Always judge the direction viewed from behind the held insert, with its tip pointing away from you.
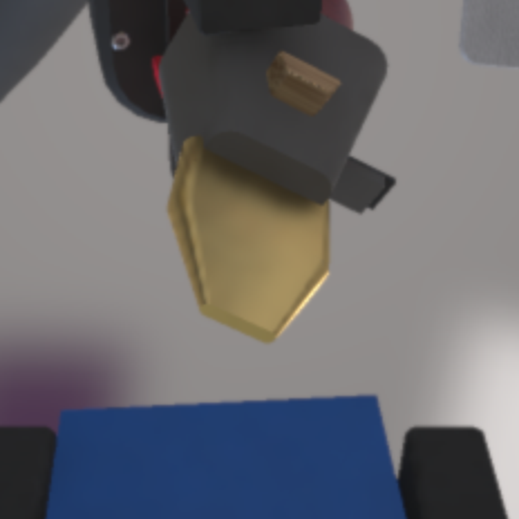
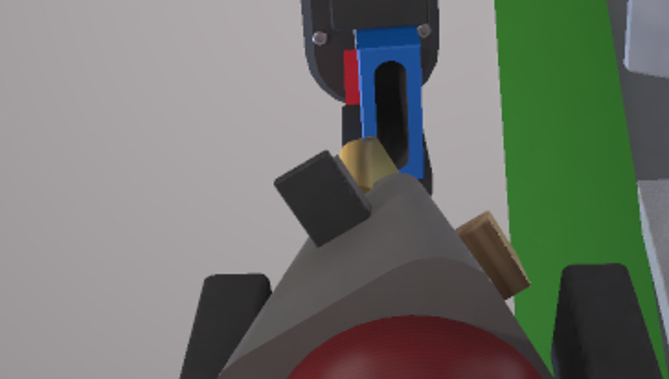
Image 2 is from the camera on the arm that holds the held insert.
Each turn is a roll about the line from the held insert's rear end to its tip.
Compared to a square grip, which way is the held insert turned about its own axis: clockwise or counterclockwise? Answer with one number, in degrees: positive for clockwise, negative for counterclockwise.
-28

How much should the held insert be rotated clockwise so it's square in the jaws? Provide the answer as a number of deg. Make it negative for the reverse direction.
+28
